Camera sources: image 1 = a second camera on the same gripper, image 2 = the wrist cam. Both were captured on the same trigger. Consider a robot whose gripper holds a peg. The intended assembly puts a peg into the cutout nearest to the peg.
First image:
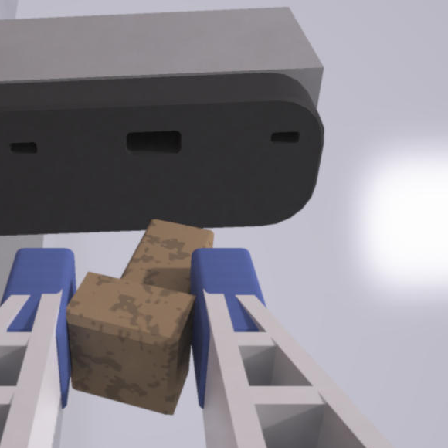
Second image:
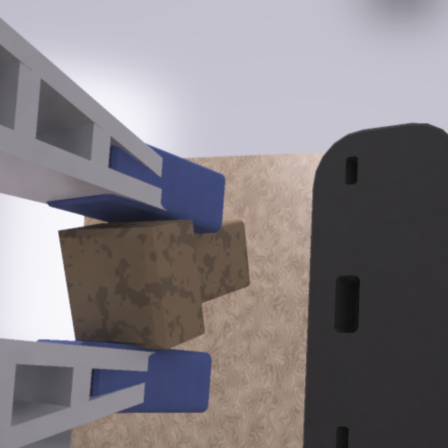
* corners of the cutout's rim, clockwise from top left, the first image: (125, 132), (181, 130), (181, 153), (126, 155)
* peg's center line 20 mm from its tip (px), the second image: (171, 272)
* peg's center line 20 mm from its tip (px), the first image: (149, 303)
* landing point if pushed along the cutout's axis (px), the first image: (170, 127)
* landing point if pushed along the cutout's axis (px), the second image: (331, 287)
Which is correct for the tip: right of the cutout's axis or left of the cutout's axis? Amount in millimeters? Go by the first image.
4.3 mm right
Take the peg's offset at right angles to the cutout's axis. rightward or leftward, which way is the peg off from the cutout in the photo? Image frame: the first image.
rightward
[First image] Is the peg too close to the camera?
Yes.
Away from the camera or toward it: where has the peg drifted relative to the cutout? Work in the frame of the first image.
Toward it
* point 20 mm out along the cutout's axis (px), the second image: (308, 291)
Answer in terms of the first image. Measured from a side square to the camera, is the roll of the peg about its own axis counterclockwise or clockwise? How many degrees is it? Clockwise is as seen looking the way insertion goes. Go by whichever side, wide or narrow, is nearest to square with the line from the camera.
17° counterclockwise
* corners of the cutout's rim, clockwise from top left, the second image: (335, 275), (360, 274), (358, 333), (333, 333)
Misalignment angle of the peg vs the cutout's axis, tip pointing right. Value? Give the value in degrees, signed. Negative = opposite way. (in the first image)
19
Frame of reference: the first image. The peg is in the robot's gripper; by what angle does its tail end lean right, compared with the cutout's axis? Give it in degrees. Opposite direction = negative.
-19
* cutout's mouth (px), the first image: (153, 143)
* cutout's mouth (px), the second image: (346, 304)
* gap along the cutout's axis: 40.8 mm
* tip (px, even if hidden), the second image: (238, 253)
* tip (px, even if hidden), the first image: (182, 232)
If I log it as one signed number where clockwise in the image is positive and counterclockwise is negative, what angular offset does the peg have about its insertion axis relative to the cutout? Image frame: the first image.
2°
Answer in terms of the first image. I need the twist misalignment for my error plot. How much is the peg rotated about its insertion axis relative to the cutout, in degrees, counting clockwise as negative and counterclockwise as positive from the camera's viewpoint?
-2°
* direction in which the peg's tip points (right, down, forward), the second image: [0.43, -0.26, 0.86]
